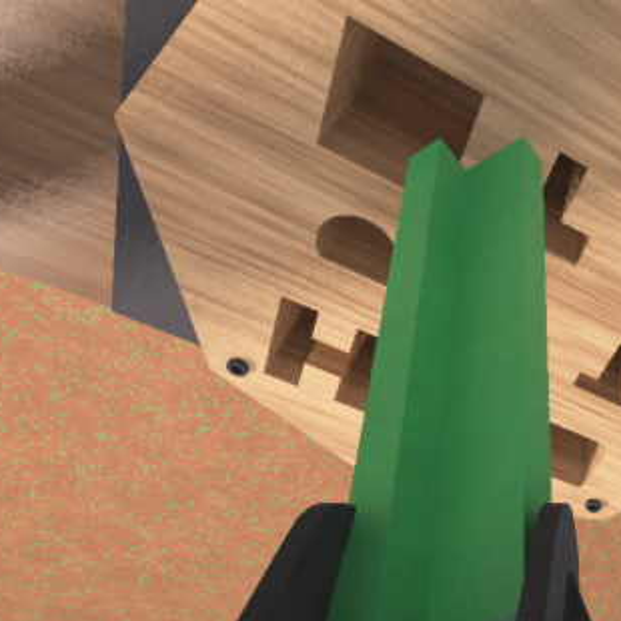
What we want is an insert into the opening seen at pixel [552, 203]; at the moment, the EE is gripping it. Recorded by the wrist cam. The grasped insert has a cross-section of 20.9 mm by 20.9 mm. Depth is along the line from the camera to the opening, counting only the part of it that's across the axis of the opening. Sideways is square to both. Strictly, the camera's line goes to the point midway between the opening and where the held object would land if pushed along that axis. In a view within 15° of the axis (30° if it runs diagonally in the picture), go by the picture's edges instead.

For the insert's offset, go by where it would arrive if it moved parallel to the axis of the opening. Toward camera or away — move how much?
4.6 mm away from the camera.
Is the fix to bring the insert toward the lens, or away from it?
Away from the lens, 4.6 mm.
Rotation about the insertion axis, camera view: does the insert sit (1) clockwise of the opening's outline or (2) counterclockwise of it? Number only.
1
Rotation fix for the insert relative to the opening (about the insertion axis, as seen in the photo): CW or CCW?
CCW
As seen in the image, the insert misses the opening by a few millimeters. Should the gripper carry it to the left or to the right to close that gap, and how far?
To the right, 13.5 mm
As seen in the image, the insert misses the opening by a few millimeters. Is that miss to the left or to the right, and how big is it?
To the left, 13.5 mm
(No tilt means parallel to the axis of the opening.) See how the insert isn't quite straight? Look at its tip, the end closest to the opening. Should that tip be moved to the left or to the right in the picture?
Right
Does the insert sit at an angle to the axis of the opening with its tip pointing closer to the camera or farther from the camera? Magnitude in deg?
3° closer
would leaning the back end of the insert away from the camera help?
no
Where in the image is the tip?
(488, 175)
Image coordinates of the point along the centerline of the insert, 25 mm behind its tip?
(485, 250)
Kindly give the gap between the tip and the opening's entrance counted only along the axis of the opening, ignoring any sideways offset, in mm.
9.5
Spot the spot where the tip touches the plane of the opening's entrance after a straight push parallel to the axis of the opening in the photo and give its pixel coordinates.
(496, 156)
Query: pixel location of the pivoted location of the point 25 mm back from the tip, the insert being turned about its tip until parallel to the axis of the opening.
(464, 236)
